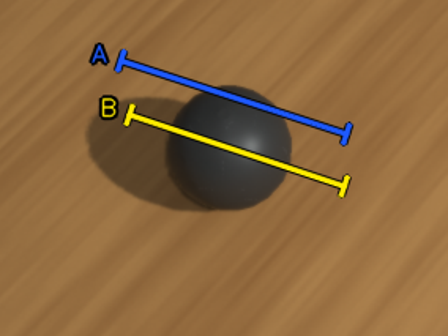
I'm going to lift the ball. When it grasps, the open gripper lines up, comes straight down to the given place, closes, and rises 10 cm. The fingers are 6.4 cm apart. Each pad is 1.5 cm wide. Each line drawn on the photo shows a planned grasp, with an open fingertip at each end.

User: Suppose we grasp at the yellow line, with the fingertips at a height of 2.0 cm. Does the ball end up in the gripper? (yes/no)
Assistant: yes
